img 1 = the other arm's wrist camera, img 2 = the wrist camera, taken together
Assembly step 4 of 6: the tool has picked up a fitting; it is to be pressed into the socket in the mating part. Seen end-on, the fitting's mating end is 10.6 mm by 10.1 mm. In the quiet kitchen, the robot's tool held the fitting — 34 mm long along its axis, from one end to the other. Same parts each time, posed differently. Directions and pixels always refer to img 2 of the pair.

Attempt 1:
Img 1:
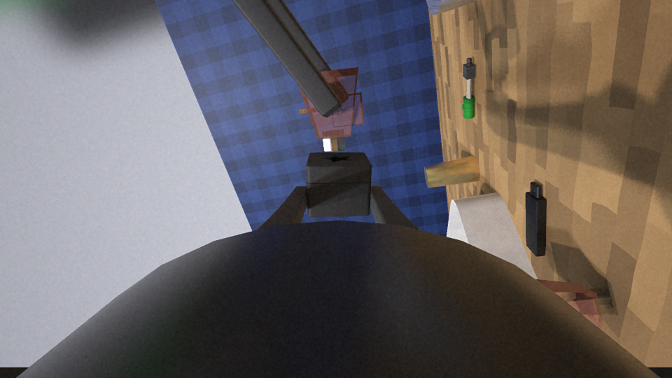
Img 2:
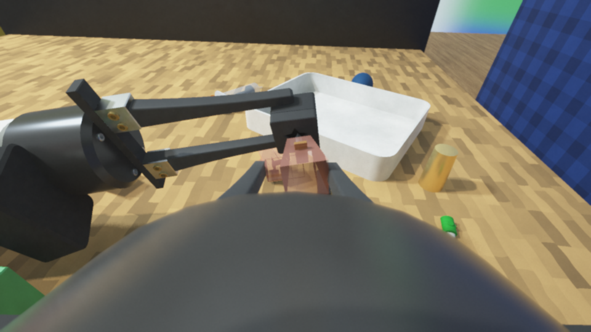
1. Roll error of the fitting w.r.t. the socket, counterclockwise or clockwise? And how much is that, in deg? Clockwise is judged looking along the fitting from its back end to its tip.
3 degrees clockwise
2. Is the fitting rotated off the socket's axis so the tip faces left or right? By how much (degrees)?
5 degrees left
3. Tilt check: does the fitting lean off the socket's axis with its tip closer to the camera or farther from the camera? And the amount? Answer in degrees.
7 degrees farther
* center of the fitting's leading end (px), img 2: [298, 139]
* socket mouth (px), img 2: [296, 137]
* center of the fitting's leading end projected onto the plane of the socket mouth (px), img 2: [298, 136]
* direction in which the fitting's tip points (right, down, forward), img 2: [-0.11, -0.71, 0.70]

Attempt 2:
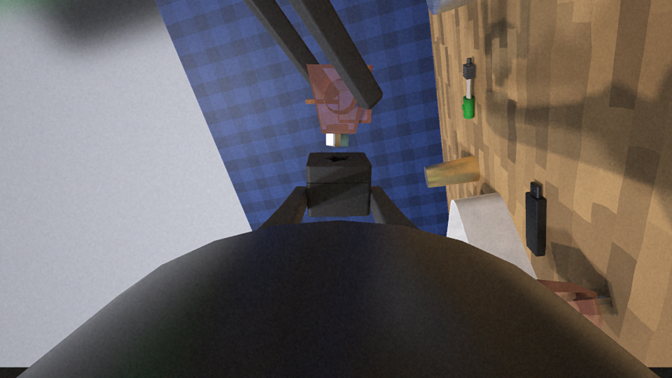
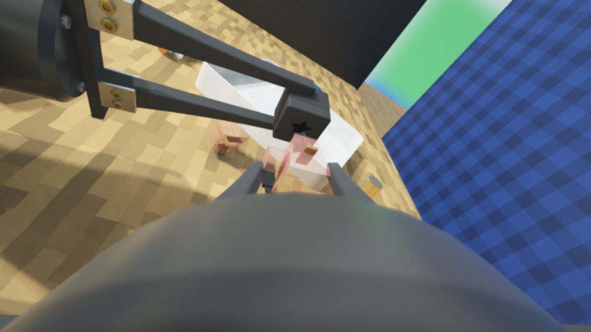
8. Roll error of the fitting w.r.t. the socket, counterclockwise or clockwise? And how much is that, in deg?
0 degrees
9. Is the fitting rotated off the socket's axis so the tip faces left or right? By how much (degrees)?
0 degrees
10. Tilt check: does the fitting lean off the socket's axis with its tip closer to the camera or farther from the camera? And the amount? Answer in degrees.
0 degrees
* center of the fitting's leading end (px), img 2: [300, 136]
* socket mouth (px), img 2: [300, 129]
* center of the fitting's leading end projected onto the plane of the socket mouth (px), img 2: [300, 129]
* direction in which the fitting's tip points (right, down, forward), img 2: [0.00, -0.81, 0.58]

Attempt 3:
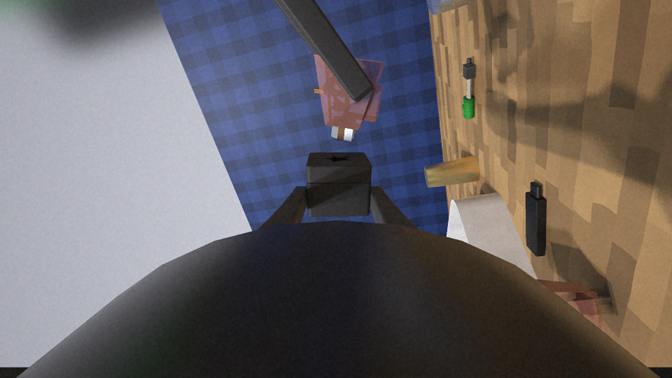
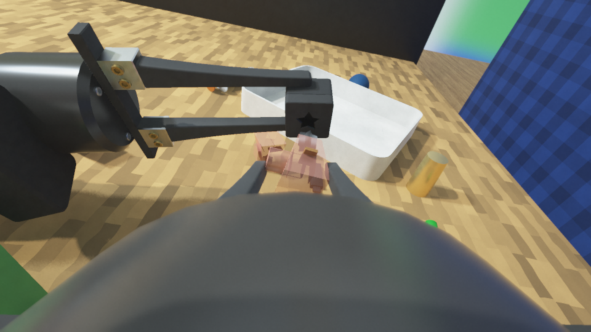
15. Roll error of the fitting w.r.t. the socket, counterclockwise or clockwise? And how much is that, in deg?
14 degrees clockwise
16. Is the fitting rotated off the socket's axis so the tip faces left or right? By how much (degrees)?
7 degrees right
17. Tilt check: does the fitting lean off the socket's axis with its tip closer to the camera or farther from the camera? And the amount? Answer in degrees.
6 degrees closer
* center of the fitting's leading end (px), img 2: [307, 135]
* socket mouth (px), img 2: [308, 121]
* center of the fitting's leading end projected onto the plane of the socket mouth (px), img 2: [307, 124]
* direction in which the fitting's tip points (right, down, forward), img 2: [0.13, -0.85, 0.51]

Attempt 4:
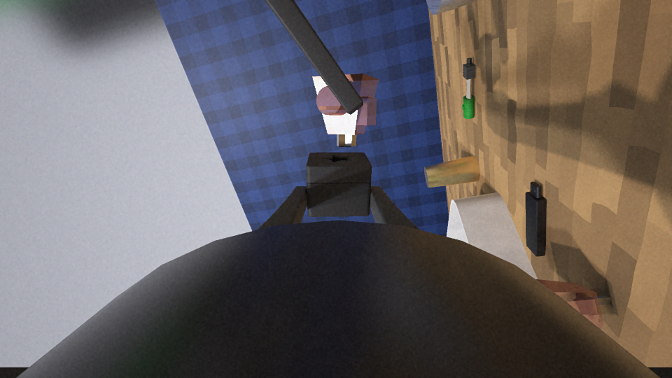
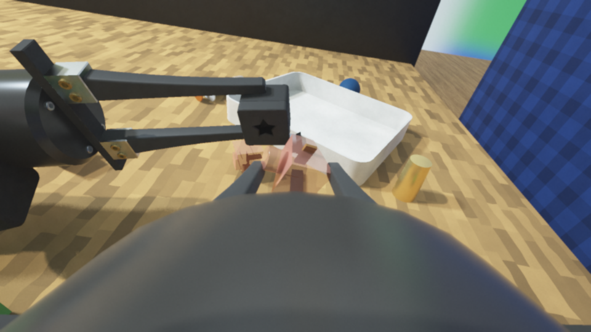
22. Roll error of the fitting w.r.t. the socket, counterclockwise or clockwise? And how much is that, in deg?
28 degrees clockwise
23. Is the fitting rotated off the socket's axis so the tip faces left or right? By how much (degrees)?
6 degrees left
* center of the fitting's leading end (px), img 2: [296, 137]
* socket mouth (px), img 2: [264, 129]
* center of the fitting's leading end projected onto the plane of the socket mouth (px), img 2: [296, 134]
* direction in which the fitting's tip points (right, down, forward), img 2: [-0.08, -0.78, 0.61]

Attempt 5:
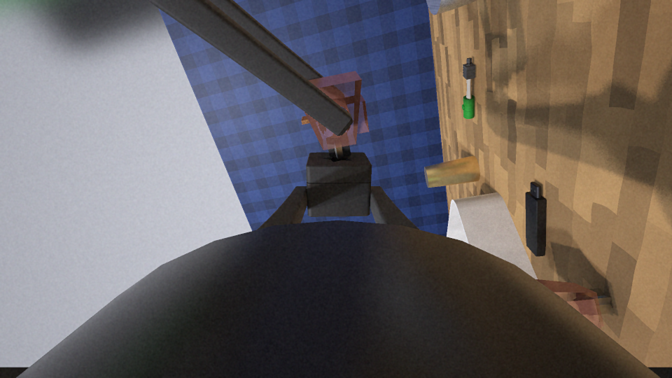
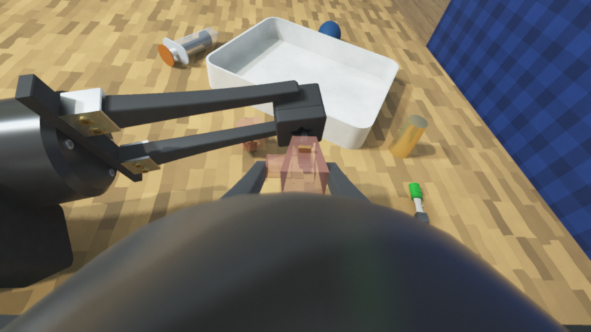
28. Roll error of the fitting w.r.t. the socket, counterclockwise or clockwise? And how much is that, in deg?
0 degrees
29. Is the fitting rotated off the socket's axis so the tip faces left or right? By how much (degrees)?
8 degrees right
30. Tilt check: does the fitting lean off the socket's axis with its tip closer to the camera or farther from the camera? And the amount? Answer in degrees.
12 degrees farther
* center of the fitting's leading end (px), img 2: [303, 136]
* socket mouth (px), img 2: [301, 133]
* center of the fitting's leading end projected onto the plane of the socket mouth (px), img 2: [303, 134]
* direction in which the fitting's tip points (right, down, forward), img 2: [0.01, -0.83, 0.56]
